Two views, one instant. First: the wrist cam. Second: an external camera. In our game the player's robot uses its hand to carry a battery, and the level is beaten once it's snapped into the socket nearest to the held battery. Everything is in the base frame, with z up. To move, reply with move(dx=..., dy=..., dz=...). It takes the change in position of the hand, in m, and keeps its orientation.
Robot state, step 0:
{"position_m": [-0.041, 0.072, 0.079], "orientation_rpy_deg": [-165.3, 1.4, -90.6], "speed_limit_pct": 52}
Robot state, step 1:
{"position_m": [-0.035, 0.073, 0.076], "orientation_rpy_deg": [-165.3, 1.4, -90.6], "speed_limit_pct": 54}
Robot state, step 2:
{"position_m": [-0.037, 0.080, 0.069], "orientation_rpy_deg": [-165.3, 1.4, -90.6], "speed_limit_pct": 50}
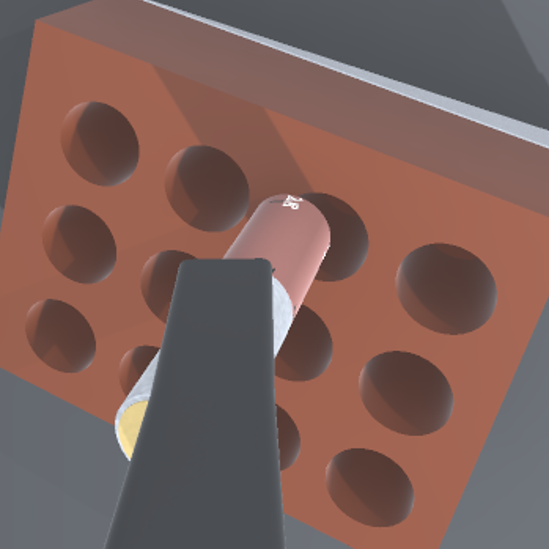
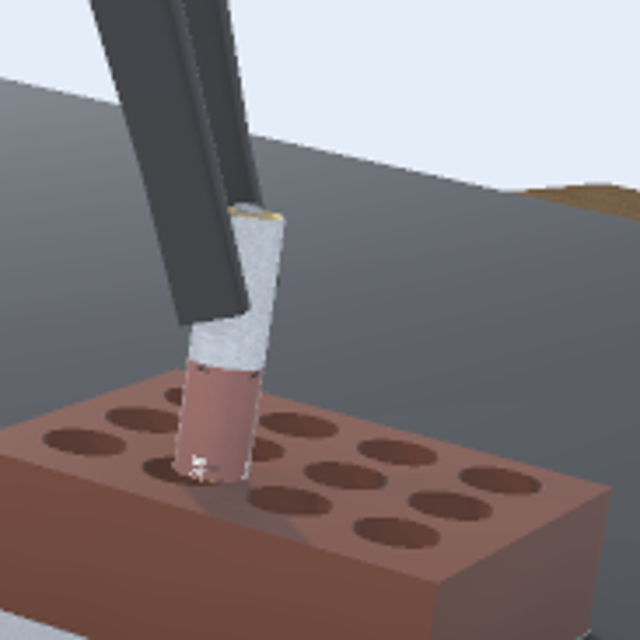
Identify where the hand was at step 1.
[-0.035, 0.073, 0.076]
